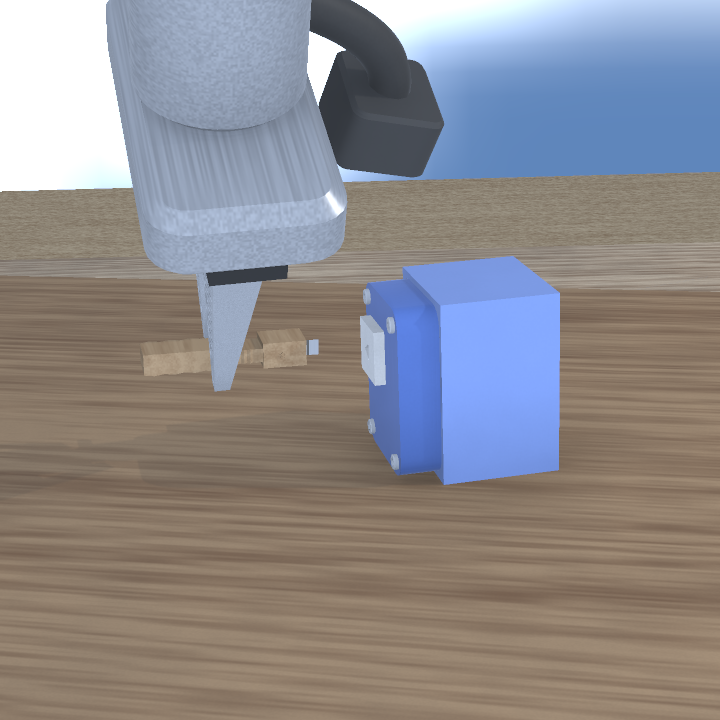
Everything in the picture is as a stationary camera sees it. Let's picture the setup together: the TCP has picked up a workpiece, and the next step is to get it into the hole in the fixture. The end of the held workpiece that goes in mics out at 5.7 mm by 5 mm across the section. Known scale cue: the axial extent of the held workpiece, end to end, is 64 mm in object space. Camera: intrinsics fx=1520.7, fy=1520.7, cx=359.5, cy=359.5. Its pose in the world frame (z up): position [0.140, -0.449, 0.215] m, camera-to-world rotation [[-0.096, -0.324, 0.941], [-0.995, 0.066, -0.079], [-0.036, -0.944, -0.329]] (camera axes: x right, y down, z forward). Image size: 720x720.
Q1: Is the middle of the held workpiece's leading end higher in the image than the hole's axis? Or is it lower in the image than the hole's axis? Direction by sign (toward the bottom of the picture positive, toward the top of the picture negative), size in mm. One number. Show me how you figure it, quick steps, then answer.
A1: Tip at [317, 345], hole at [367, 350]
Gap along the axis ≈ 15.4 mm
Pushed straight in, it lands at [358, 340]
Its miss has a component of 10.7 px toward the top of the picture
Scale that way ≈ 2.76 px/mm
Offset = 10.7 / 2.76 = 3.9 mm
=> -3.9

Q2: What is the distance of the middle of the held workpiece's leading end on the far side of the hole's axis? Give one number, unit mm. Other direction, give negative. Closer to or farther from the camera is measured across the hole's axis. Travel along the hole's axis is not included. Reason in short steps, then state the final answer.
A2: Tip at [317, 345], hole at [367, 350]
Gap along the axis ≈ 15.4 mm
Pushed straight in, it lands at [358, 340]
Its miss has a component of 7.5 px to the far side
Scale that way ≈ 0.56 px/mm
Offset = 7.5 / 0.56 = 13.4 mm
=> 13.4

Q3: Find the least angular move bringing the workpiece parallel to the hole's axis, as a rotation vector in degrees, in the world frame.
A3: [-2, 0, 0]

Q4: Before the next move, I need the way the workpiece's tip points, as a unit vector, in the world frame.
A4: [0.13, -0.99, -0.03]

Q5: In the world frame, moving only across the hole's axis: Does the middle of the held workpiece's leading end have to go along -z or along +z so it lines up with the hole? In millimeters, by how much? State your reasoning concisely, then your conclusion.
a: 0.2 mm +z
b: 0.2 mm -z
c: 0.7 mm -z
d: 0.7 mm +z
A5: Move toward the bottom of the picture ≈ 3.9 mm, along [-0.32, -0.04, -0.95]
Move to the far side ≈ -13.3 mm, along [0.94, 0.12, -0.33]
z: 3.9 × -0.95 + -13.3 × -0.33 = 0.7 mm
=> d

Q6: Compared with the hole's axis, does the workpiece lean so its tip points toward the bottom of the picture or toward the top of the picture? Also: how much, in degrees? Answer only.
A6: 1 deg down

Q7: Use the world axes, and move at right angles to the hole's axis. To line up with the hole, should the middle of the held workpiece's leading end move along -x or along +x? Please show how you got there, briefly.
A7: Move toward the bottom of the picture ≈ 3.9 mm, along [-0.32, -0.04, -0.95]
Move to the far side ≈ -13.3 mm, along [0.94, 0.12, -0.33]
x: 3.9 × -0.32 + -13.3 × 0.94 = -13.8 mm
=> -x

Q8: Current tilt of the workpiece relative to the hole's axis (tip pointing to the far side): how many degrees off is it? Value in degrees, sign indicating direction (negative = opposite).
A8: 1

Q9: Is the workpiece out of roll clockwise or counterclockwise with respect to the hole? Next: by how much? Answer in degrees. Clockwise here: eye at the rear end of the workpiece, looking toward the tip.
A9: Can't tell exactly from this view: probably between 21 deg clockwise and 9 deg counterclockwise. I'd look again from closer, or from another side.

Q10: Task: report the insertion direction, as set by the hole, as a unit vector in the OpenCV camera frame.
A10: [0.97, -0.11, 0.20]

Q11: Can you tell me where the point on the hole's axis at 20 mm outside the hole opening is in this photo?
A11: [312, 356]

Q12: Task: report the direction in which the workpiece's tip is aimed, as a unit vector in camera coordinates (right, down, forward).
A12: [0.97, -0.08, 0.21]

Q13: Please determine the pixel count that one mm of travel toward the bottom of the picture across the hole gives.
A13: 2.8

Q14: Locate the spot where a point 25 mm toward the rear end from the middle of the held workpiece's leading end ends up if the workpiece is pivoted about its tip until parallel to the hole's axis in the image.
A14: [249, 352]
